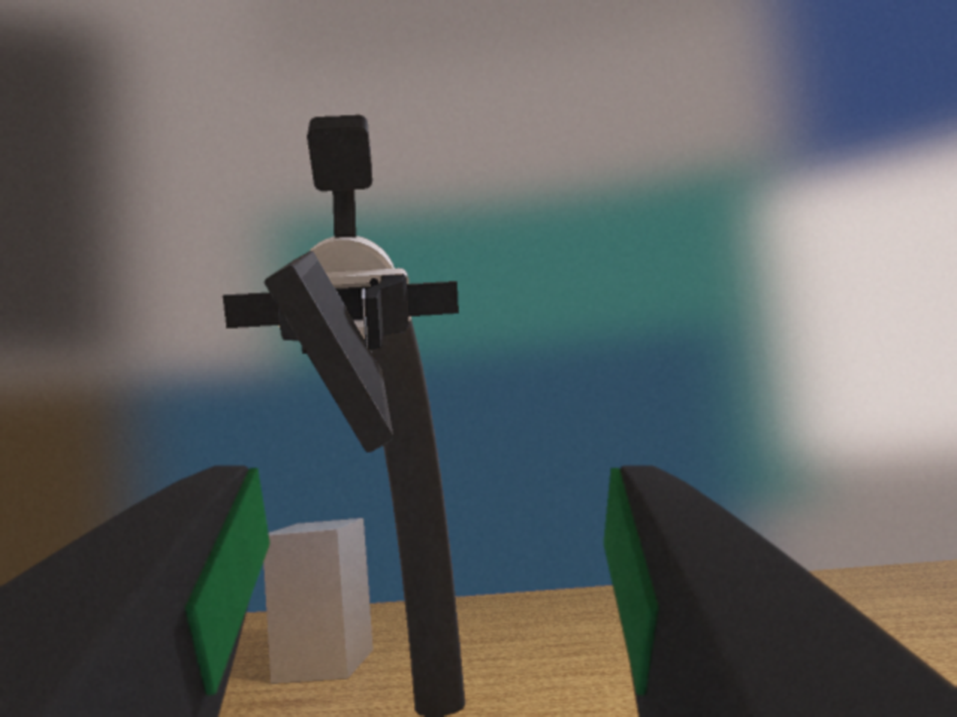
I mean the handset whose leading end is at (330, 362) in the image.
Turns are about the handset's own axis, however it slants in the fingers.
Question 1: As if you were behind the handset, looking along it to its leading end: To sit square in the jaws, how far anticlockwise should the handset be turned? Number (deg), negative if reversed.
25.2
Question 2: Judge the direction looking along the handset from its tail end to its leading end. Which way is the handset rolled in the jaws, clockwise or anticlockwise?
clockwise
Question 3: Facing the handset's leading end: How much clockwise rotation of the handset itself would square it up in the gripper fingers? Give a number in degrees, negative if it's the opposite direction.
25.2
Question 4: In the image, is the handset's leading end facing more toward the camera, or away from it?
toward
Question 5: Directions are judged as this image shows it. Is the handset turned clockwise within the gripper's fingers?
no
